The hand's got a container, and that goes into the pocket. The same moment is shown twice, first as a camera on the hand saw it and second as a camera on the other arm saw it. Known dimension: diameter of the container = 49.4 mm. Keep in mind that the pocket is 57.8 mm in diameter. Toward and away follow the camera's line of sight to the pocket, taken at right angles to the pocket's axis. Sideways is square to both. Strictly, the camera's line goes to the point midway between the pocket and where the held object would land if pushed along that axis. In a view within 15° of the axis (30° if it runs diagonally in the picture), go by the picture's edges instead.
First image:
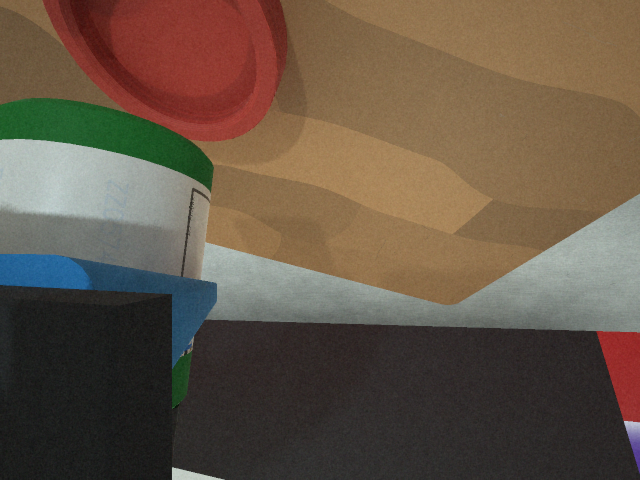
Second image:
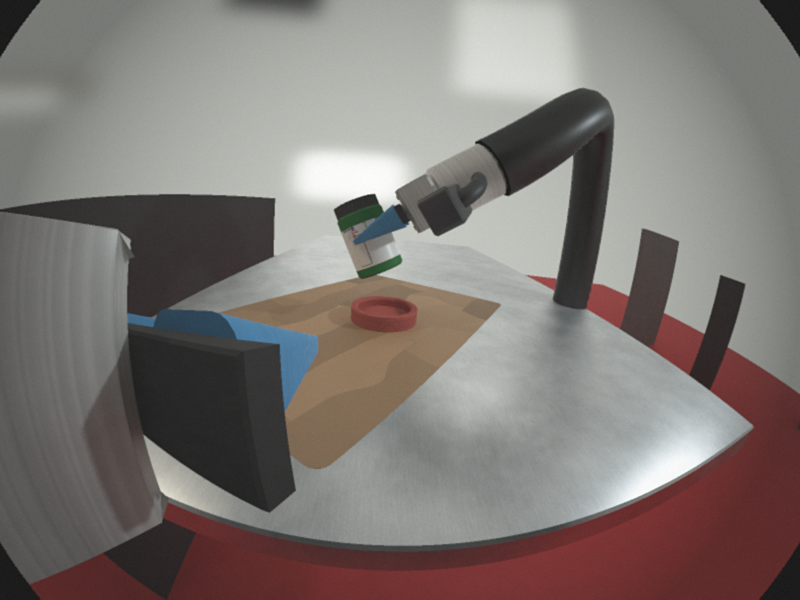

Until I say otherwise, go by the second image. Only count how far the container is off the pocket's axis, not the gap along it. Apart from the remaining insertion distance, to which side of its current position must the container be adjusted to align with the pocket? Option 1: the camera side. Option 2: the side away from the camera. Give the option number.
1
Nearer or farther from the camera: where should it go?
nearer
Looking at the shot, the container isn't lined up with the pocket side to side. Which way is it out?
Left
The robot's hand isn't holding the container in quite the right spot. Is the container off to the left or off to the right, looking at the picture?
It's off to the left.
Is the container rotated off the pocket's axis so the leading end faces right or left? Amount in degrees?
25 deg right
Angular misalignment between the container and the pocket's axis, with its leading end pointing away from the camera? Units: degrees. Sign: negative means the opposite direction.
-5
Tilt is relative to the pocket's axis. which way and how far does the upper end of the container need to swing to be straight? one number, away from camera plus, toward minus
-5°
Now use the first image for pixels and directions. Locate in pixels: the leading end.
[118, 145]
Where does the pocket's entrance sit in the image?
[165, 50]
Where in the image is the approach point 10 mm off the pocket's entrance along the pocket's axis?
[151, 67]
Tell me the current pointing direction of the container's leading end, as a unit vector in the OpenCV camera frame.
[0.07, -0.99, 0.14]
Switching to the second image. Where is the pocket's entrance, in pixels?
[384, 305]
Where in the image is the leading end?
[381, 270]
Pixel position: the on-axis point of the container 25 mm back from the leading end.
[372, 248]
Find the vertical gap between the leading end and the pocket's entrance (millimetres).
38.2
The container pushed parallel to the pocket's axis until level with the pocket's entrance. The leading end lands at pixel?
[379, 305]
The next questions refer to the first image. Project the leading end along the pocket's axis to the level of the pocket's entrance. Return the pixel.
[175, 69]
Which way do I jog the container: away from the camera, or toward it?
toward
